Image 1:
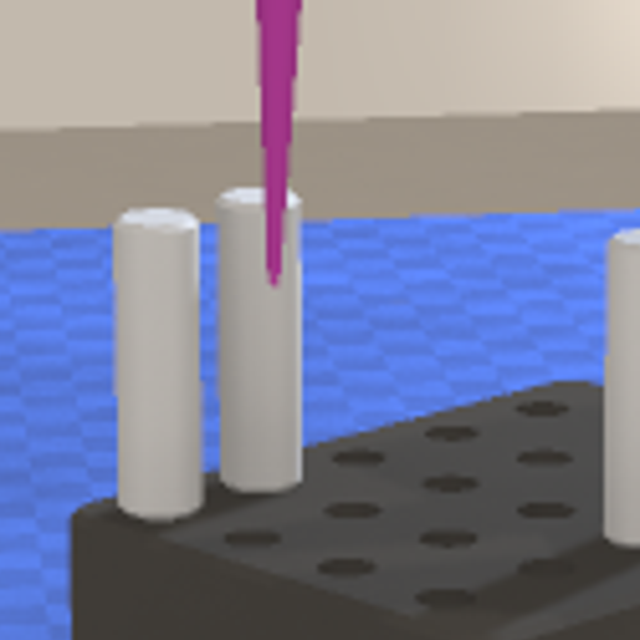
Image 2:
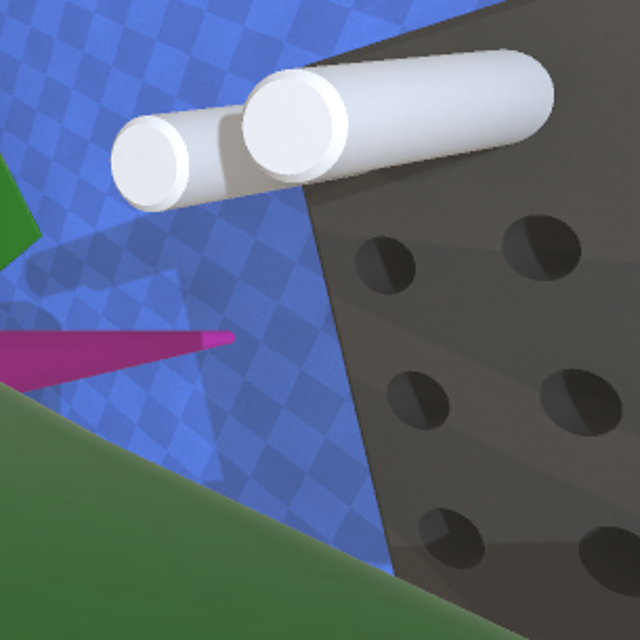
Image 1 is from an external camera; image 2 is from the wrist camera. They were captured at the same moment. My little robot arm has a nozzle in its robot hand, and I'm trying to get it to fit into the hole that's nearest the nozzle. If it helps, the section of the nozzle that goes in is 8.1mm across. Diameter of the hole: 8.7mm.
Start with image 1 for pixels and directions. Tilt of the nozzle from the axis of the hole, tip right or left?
left
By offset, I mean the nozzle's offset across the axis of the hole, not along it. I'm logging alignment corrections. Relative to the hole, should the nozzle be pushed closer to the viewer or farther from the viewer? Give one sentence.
It should be pushed farther from the viewer.
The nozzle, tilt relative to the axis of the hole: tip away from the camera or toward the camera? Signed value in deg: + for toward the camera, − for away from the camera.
11
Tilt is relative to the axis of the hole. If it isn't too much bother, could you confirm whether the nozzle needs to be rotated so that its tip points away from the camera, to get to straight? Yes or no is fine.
Yes
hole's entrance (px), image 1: (251, 538)
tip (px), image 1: (273, 285)
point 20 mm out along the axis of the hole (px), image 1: (250, 405)
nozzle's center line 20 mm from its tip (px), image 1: (276, 144)
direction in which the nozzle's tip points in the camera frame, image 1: [-0.01, 0.99, 0.16]
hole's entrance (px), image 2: (384, 265)
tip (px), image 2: (228, 337)
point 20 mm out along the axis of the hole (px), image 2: (299, 287)
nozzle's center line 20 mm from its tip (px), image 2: (133, 348)
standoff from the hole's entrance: 38.1 mm
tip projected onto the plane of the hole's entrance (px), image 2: (401, 287)
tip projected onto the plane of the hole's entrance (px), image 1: (276, 540)
